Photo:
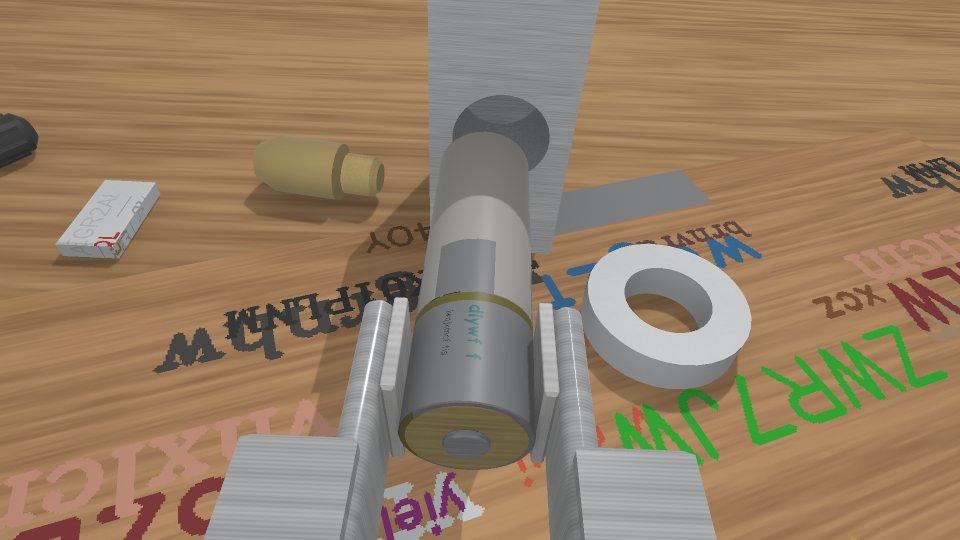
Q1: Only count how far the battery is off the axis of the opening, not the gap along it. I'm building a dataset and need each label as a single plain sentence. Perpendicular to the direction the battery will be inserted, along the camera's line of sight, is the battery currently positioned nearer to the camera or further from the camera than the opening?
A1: It is positioned further from the camera.
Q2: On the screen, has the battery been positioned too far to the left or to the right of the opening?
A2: It has been positioned too far to the left.
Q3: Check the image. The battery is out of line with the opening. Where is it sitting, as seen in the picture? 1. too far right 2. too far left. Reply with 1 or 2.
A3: 2
